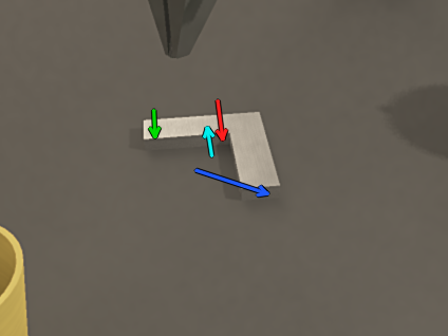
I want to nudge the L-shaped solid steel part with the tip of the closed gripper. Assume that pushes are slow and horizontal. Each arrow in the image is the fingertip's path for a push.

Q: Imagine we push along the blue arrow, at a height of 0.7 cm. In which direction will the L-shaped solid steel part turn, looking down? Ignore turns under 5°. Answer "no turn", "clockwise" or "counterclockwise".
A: counterclockwise
